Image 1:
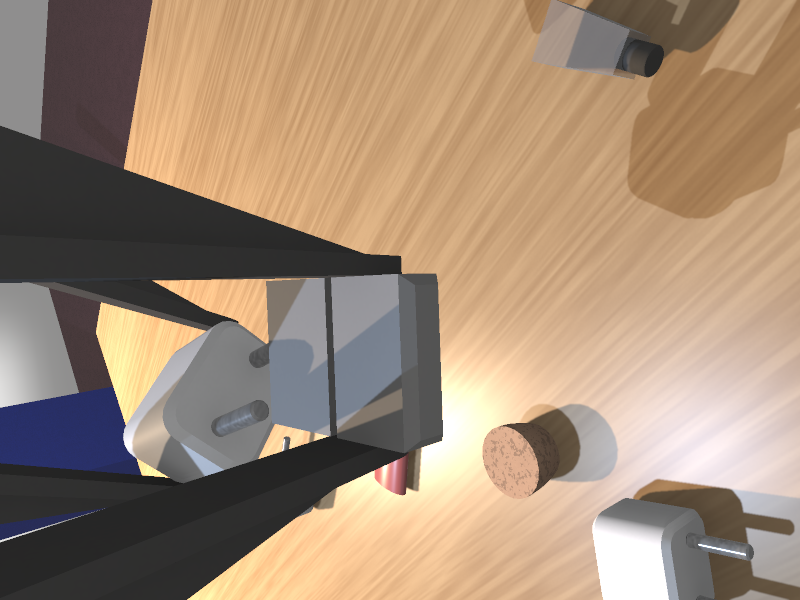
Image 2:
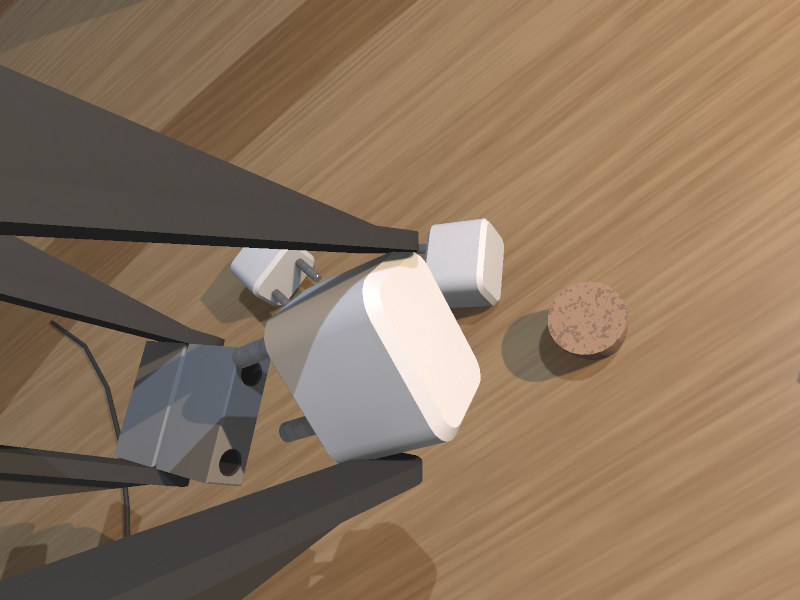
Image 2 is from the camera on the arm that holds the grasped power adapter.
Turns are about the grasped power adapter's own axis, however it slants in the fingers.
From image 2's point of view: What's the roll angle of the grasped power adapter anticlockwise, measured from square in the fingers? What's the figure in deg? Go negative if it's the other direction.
23
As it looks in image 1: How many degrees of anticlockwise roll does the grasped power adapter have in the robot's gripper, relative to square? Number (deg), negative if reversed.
-23
